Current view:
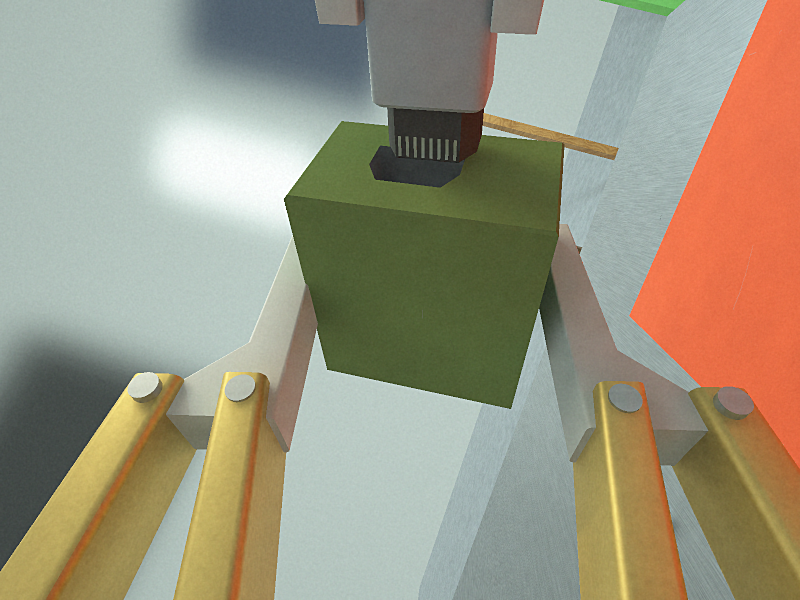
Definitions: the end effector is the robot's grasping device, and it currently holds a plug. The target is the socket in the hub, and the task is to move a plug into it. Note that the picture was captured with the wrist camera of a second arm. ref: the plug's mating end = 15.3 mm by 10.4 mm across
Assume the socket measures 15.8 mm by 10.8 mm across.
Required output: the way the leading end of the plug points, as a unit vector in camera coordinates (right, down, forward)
[0.04, 0.71, 0.70]

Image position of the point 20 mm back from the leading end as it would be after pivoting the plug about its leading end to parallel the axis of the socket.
(436,16)

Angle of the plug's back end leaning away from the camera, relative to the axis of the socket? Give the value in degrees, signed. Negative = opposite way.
+2

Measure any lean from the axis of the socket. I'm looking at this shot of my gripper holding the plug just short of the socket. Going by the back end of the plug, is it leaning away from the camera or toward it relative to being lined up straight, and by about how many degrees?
Away from the camera, 2°

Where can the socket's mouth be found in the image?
(415,166)

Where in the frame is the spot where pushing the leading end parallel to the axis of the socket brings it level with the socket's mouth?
(433,153)

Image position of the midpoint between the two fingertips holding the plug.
(431,14)

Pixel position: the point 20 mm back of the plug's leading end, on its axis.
(434,14)

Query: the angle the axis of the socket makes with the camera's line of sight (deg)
59 degrees

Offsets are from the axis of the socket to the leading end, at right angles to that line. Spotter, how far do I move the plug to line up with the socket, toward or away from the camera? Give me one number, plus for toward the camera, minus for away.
+3.9 mm

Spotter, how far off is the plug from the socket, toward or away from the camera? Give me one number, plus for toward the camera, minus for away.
-3.9 mm
